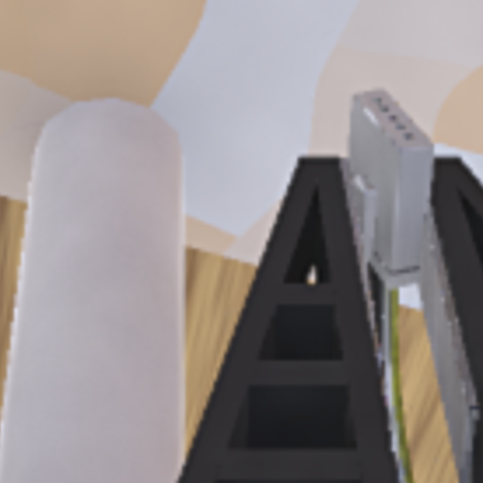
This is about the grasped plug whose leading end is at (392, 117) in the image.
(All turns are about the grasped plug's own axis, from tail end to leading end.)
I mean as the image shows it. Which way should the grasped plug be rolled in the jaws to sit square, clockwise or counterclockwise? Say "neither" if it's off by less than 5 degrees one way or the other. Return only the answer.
Clockwise
